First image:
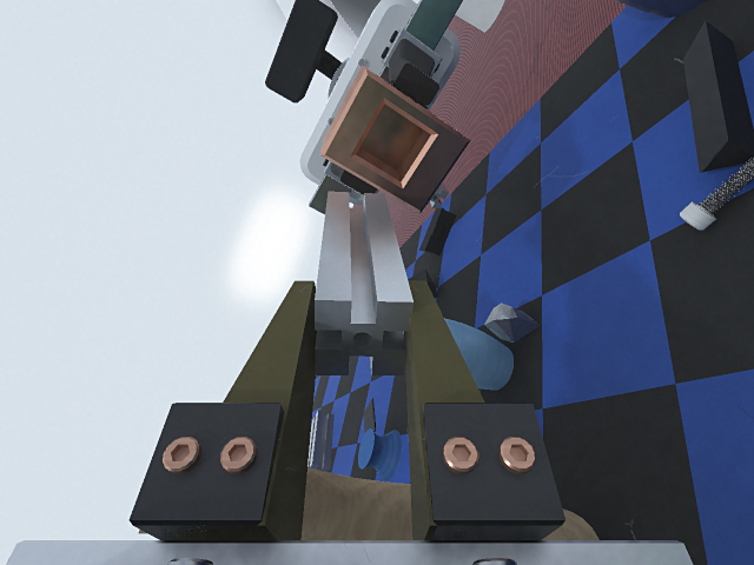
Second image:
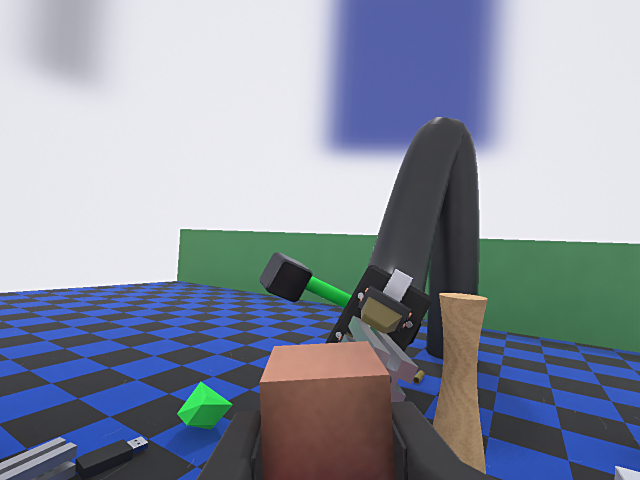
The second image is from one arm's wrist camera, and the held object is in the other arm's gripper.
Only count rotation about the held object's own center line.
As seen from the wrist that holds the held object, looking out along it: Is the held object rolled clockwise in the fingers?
Yes
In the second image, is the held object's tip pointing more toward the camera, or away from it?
Toward
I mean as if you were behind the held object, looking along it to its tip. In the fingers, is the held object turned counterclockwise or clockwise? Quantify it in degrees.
4° clockwise
